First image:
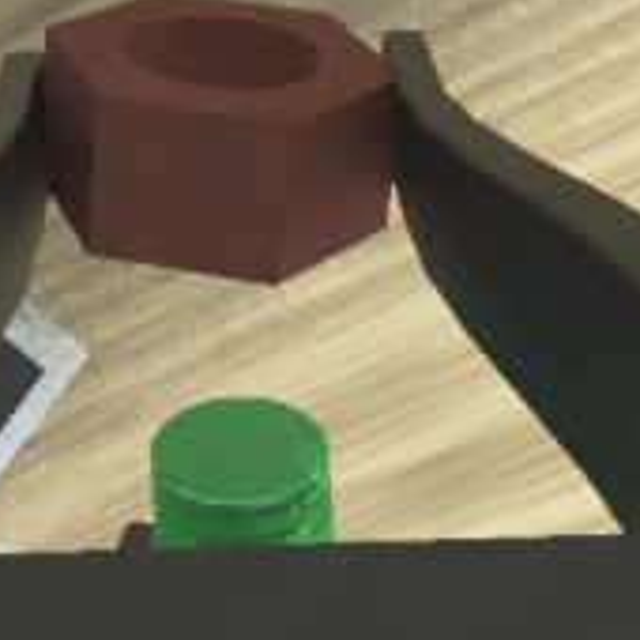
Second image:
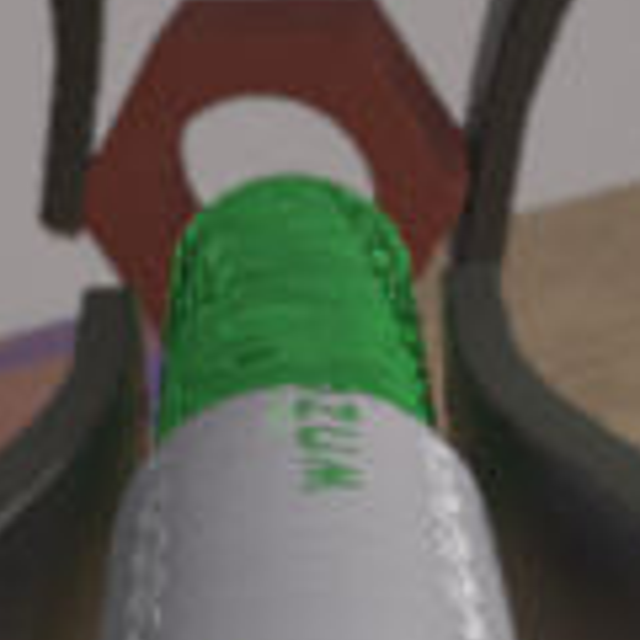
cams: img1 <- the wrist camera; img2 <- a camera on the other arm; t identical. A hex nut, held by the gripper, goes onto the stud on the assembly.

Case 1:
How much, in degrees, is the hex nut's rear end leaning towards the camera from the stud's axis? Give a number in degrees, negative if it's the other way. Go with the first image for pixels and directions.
0
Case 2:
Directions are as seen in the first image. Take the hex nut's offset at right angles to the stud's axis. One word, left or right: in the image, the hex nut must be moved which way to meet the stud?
right
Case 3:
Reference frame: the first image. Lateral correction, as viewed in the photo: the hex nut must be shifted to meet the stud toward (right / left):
Right
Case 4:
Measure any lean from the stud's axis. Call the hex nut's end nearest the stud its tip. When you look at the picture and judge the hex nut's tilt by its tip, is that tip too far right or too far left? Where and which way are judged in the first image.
The tip is too far left.
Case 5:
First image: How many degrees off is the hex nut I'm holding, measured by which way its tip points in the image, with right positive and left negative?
-8°
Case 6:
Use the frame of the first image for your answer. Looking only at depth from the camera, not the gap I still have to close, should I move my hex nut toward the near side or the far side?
Toward the near side.
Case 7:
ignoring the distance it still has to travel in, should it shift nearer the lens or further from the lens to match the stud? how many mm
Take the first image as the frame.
nearer the lens, 2.8 mm
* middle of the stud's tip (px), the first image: [238, 442]
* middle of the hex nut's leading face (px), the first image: [208, 202]
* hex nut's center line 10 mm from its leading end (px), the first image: [216, 114]
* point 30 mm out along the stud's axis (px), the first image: [223, 188]
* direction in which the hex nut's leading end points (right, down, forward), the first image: [-0.06, 0.95, 0.31]
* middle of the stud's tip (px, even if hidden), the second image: [289, 282]
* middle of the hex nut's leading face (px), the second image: [263, 204]
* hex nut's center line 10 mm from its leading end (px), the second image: [277, 172]
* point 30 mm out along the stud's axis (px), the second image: [284, 168]
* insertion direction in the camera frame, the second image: [-0.03, 0.33, -0.94]
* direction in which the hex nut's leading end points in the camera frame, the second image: [-0.17, 0.31, -0.94]
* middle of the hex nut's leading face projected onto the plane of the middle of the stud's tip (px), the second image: [265, 312]
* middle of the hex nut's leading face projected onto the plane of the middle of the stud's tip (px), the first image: [222, 428]
